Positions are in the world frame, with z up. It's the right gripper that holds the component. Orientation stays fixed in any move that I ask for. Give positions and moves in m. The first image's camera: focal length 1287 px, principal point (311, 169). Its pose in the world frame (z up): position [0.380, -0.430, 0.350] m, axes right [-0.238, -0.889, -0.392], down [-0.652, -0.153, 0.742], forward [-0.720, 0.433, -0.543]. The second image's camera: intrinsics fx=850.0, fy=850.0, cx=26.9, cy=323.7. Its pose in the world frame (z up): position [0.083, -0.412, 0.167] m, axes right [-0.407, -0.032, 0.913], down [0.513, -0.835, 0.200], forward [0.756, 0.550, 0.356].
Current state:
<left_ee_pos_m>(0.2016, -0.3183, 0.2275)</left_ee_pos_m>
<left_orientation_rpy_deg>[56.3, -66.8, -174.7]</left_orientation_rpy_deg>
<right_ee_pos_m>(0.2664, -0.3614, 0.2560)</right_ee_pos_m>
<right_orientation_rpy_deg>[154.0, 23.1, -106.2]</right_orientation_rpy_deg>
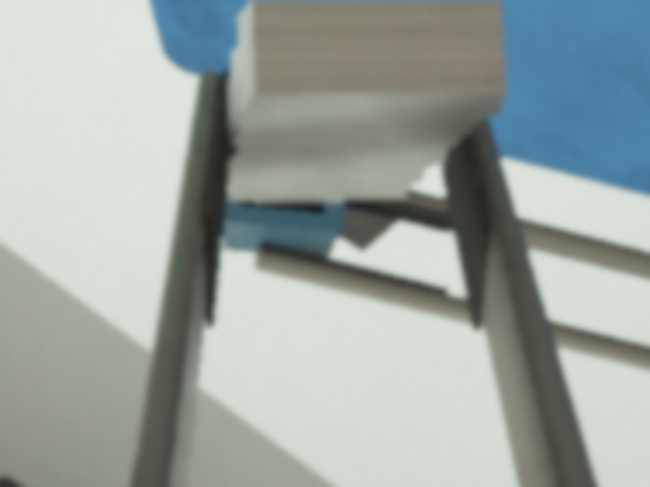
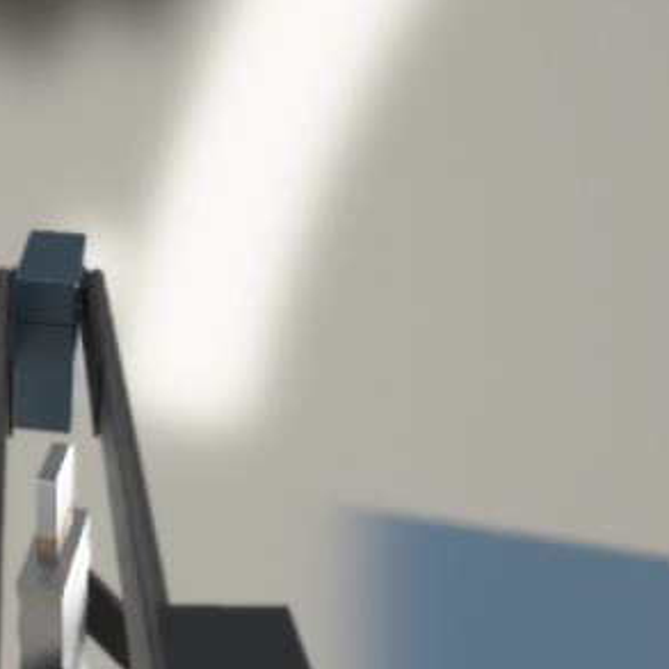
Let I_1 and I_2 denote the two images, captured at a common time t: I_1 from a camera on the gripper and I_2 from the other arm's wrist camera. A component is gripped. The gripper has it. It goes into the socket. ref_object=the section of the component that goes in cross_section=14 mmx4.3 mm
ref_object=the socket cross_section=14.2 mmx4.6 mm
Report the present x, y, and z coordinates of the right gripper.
(0.2664, -0.3614, 0.2560)
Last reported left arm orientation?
[56.3, -66.8, -174.7]
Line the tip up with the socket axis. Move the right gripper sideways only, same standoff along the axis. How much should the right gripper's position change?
(0.0014, 0.0018, -0.0010)
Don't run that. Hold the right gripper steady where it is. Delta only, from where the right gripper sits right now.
(0.0000, 0.0000, 0.0000)
